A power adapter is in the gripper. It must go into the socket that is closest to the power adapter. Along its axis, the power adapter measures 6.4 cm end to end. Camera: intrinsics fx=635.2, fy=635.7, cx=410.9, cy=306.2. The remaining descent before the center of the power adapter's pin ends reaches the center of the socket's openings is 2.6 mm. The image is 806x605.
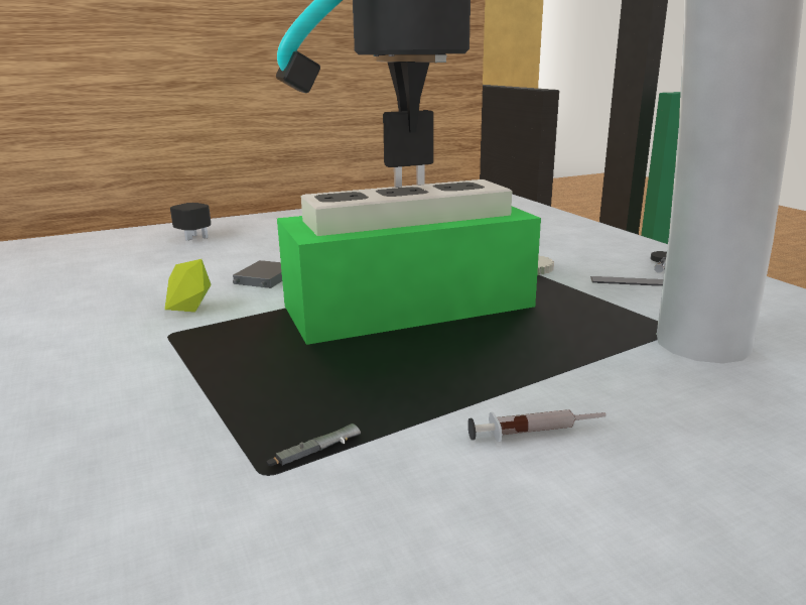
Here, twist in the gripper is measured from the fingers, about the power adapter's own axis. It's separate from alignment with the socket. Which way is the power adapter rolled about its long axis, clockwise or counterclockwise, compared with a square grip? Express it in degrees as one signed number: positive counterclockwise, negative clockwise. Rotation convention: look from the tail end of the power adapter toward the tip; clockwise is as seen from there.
-0.2
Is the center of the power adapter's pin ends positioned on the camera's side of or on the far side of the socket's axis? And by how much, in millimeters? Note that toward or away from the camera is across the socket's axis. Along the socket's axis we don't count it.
Unclear from this view: somewhere between 0.0 mm and 19.0 mm to the far side. A closer look or another angle would help.
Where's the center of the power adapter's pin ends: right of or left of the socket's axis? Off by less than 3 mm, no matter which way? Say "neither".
right
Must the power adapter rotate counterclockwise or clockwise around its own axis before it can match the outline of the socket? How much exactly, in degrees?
clockwise, 2.4°
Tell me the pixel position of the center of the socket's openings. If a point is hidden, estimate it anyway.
[401, 191]
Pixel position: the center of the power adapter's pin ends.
[409, 186]
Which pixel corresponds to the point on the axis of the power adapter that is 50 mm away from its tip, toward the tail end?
[408, 128]
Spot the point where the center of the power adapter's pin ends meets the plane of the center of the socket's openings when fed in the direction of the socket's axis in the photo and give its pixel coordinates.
[409, 188]
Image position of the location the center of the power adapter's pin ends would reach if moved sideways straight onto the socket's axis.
[401, 188]
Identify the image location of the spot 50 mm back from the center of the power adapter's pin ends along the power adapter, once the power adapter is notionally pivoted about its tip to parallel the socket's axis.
[408, 128]
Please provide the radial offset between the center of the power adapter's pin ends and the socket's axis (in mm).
13.2 mm
